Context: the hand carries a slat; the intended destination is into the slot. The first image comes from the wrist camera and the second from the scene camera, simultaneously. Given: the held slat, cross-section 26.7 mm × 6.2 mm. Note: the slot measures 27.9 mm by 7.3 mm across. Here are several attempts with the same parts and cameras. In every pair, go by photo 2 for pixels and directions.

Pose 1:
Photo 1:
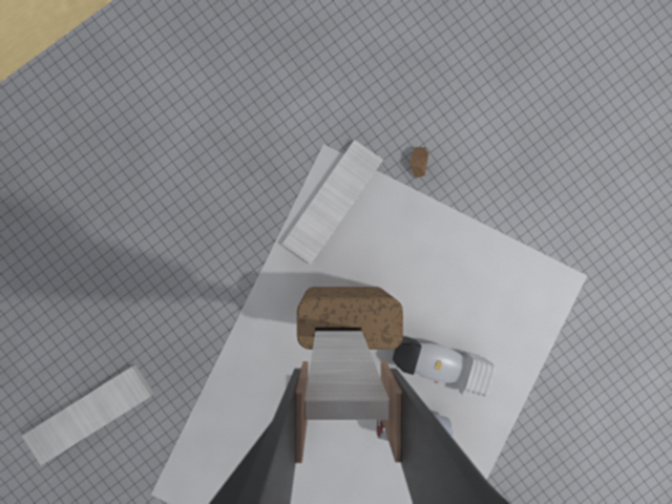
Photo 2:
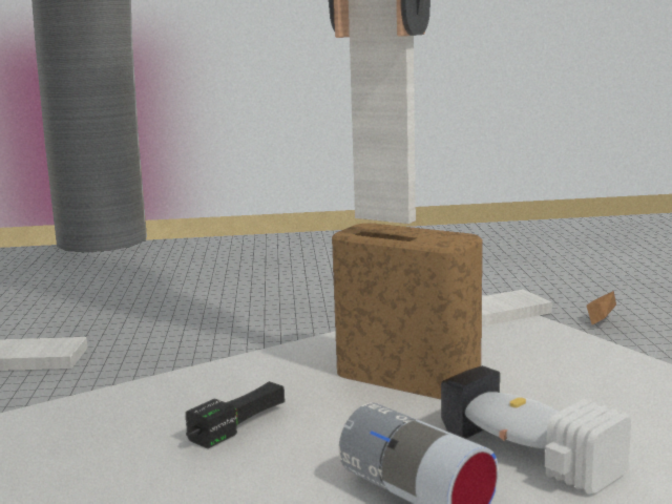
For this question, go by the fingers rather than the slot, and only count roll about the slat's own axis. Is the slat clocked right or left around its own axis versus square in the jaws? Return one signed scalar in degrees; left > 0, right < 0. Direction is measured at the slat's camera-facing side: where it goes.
0.0
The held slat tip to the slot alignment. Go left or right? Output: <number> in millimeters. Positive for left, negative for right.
0.0
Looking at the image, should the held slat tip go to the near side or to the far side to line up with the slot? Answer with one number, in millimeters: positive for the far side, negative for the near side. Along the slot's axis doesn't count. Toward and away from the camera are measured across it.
0.0
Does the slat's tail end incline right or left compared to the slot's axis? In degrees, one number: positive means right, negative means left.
0.0
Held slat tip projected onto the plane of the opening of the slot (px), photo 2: (385, 236)

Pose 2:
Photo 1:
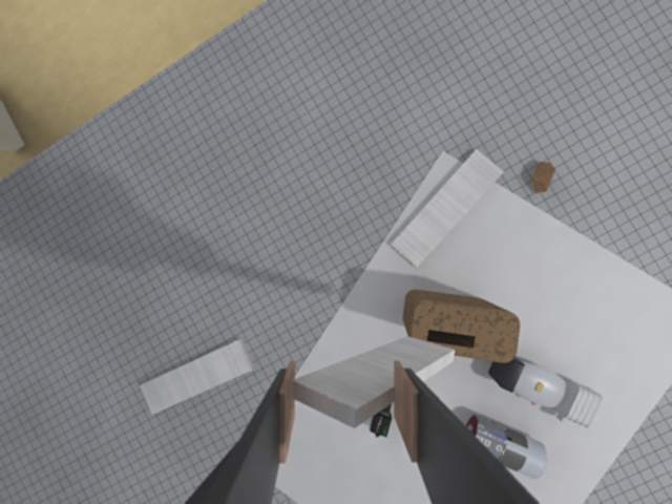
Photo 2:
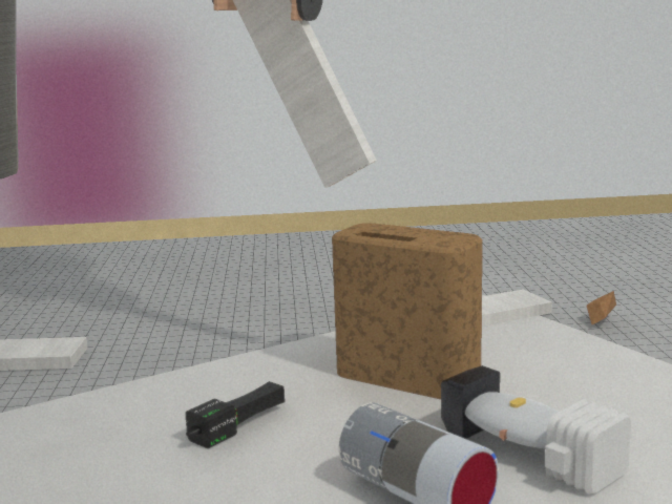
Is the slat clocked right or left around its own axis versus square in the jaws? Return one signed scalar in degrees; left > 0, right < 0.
8.7
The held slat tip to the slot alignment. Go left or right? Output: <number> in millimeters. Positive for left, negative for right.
-14.4
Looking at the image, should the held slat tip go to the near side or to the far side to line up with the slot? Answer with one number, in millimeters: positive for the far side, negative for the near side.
-7.1
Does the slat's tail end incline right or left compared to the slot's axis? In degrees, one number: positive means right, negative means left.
-24.7
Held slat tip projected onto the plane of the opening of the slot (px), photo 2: (352, 233)

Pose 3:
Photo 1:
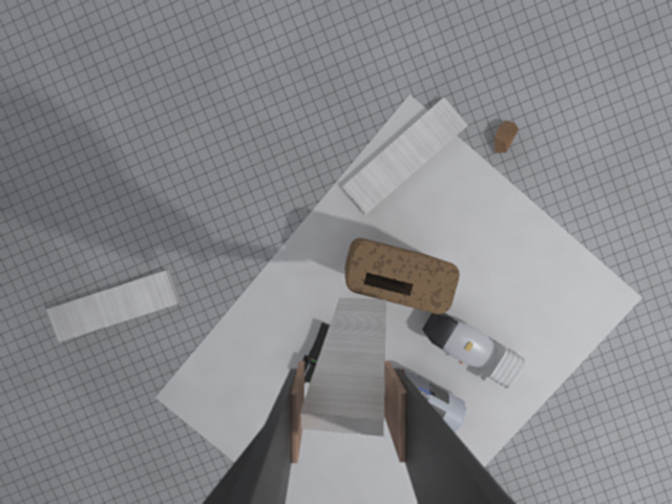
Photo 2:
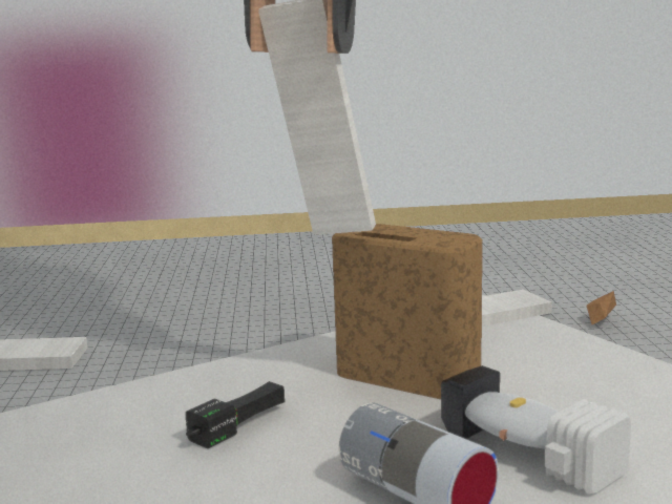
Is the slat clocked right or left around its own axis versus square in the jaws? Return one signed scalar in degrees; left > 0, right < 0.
-1.2
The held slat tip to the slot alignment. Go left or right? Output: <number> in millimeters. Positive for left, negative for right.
-17.5
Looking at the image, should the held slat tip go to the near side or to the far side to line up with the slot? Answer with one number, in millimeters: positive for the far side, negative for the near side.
5.7
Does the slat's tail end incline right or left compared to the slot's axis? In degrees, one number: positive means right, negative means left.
-10.0
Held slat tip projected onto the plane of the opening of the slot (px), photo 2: (344, 240)
